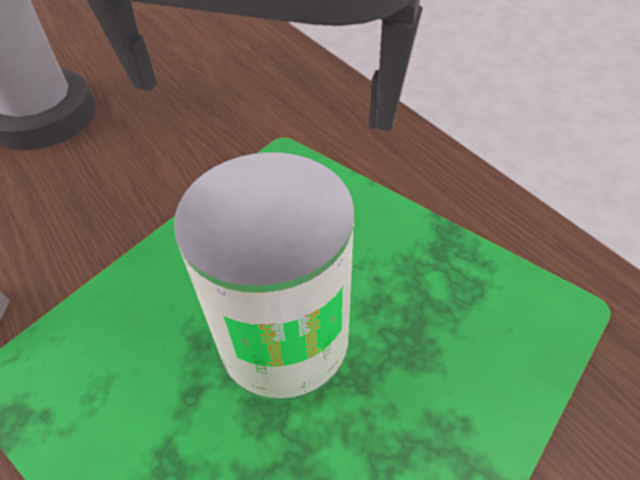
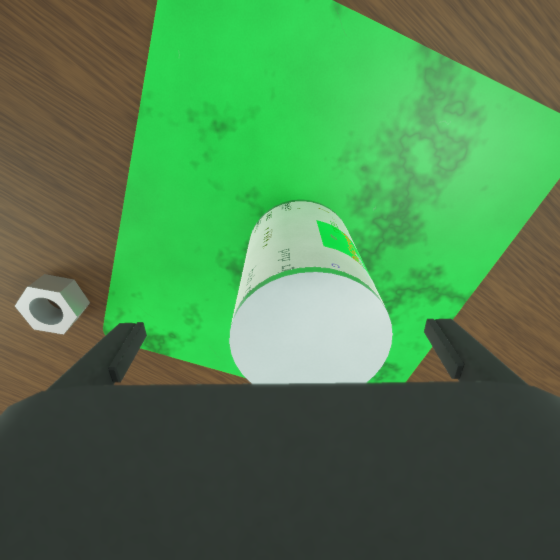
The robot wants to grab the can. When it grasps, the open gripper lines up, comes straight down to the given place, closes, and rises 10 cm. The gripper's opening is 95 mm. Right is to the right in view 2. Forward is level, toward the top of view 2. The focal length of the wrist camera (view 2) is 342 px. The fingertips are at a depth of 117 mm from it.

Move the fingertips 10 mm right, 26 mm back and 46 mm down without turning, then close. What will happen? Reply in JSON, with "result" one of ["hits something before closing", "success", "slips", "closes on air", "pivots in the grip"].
{"result": "success"}

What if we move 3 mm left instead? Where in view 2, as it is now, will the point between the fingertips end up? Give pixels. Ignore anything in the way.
(274, 326)

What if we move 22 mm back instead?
(284, 374)
